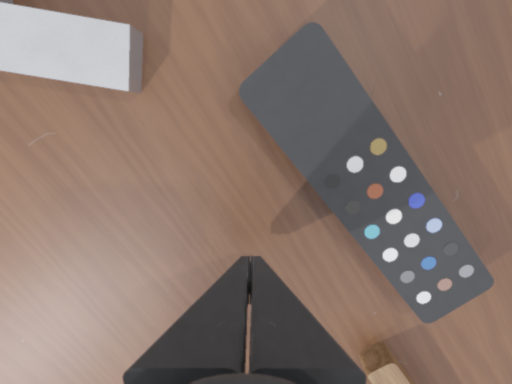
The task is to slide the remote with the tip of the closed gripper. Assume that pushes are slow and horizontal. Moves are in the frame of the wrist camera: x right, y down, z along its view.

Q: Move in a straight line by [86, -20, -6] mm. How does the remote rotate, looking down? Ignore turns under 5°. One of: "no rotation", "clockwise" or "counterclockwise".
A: counterclockwise

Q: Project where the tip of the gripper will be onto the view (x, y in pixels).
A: [426, 223]

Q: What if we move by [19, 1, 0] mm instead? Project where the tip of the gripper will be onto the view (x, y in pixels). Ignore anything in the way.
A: [288, 263]
